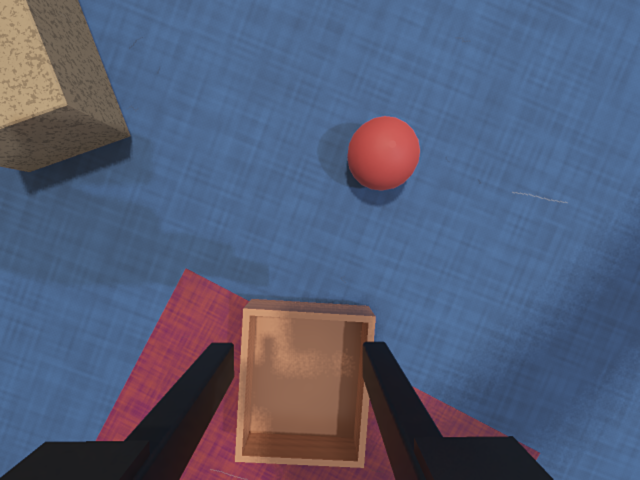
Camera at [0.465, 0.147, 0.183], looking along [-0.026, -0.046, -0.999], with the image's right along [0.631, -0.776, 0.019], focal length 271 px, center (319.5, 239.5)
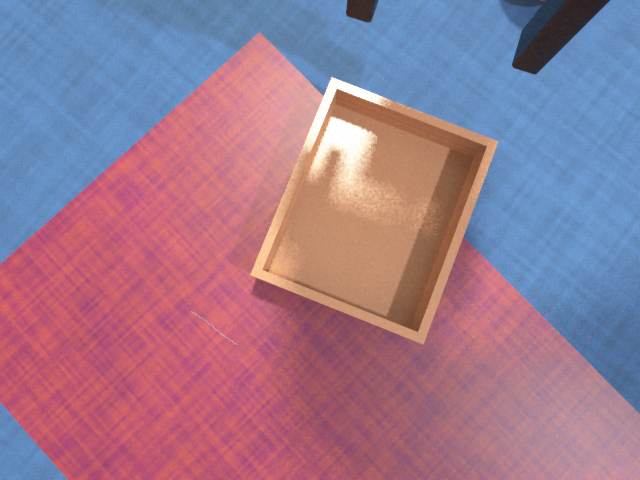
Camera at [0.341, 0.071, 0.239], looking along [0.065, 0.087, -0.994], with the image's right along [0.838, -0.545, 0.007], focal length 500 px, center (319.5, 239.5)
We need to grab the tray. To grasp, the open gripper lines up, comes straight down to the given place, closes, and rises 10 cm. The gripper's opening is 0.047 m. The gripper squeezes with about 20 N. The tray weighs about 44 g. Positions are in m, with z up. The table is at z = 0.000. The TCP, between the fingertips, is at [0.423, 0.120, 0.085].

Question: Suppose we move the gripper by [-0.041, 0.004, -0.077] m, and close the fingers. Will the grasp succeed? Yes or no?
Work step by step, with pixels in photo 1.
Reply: Open fingertips: [226, 345] and [297, 344]
Their height above the table: 0.007 m
Way in: clear.
The fingers overlap it by 0.015 m from their tips.
Width at the pads: 0.005 m
Once gripped, the pads press on it head-on.
Weight: about 44 g
Center of mass: [305, 376], 0.042 m horizontally from the middle of where it's gripped
The pads can hold that.
Answer: Yes

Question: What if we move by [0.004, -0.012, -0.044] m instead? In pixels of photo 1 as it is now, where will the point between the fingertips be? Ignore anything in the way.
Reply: [325, 326]

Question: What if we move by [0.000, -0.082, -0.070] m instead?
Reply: [404, 383]
